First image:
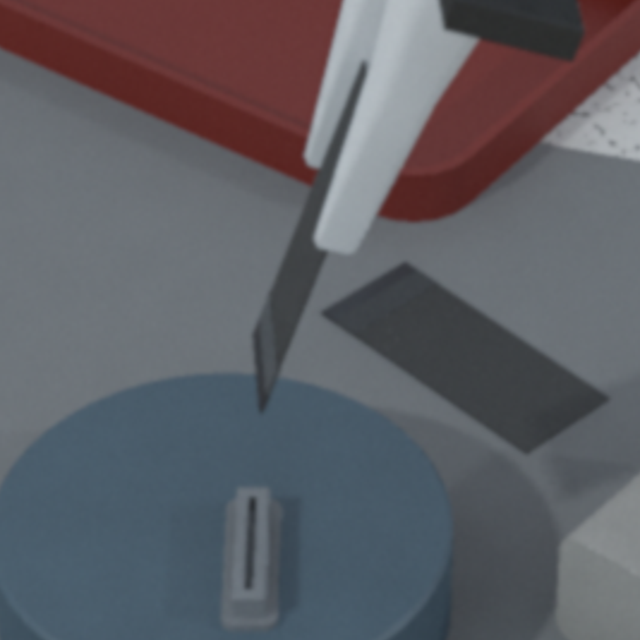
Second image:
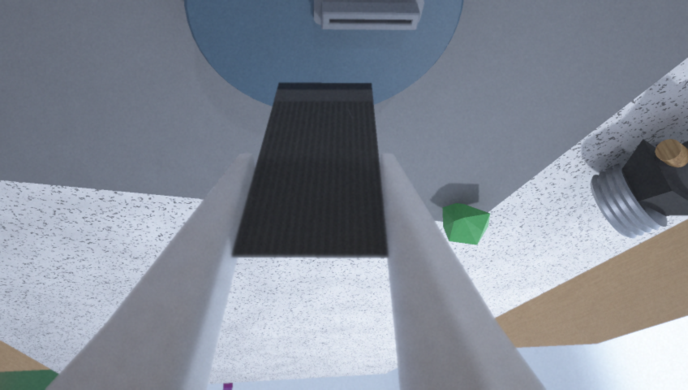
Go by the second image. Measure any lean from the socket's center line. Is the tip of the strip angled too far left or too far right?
Too far right
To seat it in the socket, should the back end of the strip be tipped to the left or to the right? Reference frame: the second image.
right
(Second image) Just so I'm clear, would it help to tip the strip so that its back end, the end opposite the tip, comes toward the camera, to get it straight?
No
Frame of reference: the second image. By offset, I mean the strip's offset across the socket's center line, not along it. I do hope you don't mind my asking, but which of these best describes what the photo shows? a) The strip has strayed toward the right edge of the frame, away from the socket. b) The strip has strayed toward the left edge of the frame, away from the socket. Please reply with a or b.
b
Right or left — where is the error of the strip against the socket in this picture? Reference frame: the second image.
Left
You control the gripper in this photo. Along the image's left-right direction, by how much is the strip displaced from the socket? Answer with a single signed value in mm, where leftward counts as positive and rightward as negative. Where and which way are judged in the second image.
+14.8 mm
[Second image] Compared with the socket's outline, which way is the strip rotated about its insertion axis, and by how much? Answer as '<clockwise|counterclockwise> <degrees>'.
counterclockwise 4
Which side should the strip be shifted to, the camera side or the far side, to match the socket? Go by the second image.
The far side, 4.4 mm.
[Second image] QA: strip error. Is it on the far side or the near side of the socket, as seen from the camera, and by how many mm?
Near side, 4.4 mm
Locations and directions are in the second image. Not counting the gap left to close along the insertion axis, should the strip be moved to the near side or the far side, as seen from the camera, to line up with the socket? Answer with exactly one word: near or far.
far
